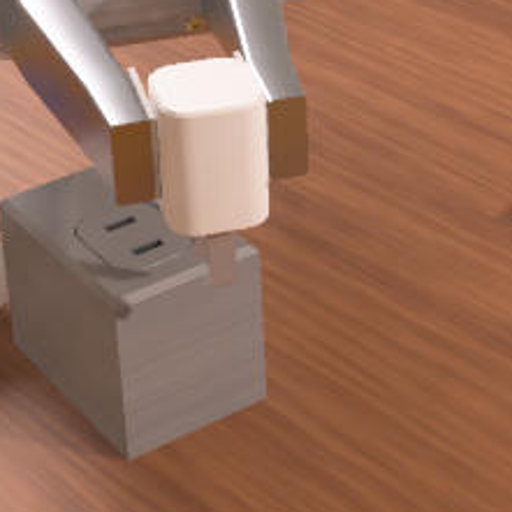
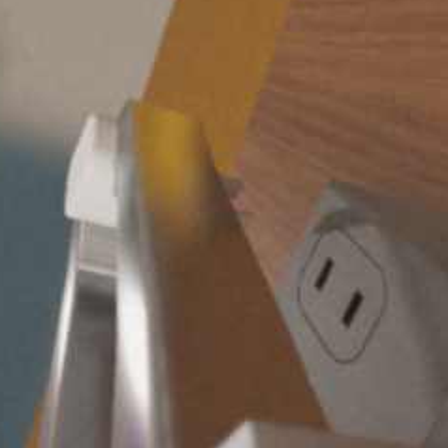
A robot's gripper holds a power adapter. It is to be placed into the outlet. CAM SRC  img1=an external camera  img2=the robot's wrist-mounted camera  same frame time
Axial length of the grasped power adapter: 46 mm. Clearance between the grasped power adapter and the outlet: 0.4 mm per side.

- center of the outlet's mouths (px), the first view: (133, 235)
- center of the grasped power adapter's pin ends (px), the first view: (216, 269)
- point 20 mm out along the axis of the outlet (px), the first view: (127, 162)
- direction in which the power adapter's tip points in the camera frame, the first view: [0.04, 0.88, 0.47]
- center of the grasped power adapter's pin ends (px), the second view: (243, 206)
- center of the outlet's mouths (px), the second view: (337, 290)
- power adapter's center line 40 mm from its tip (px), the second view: (103, 169)
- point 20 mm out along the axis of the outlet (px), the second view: (255, 270)
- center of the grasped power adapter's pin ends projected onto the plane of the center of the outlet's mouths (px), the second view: (274, 215)
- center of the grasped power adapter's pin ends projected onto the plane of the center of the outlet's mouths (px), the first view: (218, 305)

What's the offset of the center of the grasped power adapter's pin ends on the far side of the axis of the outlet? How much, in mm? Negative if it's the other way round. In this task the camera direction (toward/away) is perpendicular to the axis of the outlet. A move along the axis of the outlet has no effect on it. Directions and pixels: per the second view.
33.6

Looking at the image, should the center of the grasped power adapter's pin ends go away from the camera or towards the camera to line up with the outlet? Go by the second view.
towards

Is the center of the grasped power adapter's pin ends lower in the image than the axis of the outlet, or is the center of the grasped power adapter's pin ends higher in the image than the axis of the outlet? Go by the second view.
higher

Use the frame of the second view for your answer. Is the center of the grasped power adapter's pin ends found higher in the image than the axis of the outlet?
yes

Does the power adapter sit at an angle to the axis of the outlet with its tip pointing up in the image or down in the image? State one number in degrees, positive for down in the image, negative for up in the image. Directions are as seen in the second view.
0

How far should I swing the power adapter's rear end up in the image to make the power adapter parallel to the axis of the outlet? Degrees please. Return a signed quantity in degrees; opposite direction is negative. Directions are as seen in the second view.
0

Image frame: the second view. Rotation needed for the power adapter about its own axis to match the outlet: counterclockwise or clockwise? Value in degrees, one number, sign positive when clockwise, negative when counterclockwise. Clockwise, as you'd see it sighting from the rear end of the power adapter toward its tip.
-20

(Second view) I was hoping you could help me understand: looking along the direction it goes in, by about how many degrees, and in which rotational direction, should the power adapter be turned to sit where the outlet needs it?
20° counterclockwise
